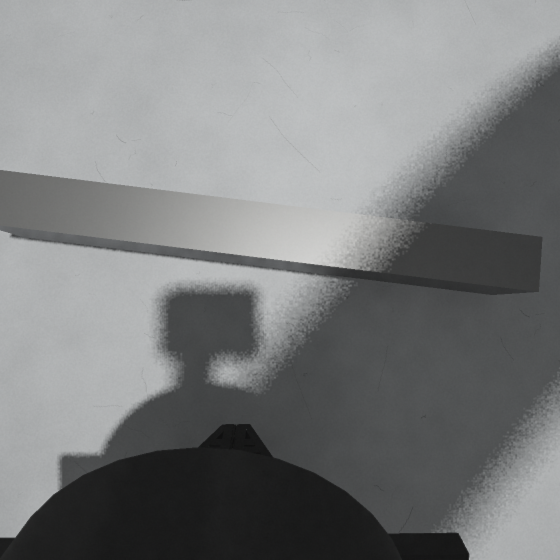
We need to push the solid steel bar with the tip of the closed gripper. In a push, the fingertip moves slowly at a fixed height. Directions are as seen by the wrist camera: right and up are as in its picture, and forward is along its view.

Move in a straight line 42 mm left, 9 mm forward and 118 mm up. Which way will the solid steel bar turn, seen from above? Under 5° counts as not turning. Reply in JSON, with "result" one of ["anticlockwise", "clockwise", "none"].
{"result": "clockwise"}

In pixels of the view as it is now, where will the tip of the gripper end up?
(128, 114)

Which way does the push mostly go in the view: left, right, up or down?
up

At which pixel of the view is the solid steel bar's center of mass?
(259, 237)

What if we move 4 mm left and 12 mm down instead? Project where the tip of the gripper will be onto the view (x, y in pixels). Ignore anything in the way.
(226, 471)
